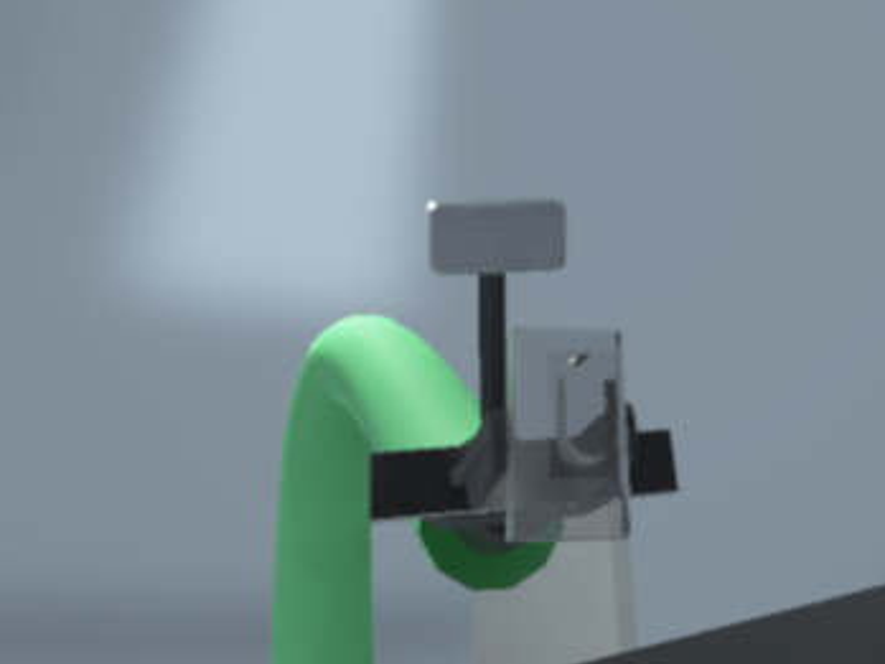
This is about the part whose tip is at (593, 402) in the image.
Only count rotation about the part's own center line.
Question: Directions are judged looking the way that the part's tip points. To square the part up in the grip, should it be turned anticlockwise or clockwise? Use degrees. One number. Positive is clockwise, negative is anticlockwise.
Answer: 4.5
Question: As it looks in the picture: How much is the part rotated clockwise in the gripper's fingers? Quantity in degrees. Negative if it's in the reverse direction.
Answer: 4.5
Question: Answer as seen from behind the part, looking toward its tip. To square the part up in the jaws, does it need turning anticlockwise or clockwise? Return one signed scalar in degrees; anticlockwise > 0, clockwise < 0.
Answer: -4.5
